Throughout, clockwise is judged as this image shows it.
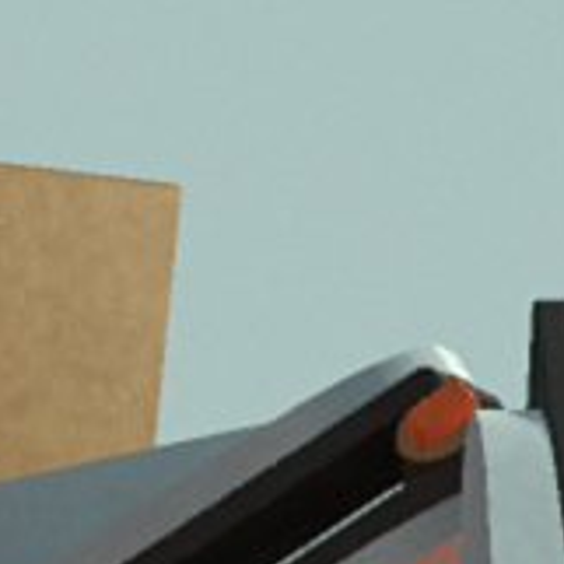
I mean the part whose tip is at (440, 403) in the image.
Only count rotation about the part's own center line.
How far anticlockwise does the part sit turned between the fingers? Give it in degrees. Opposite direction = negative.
+6

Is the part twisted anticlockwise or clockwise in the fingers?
anticlockwise
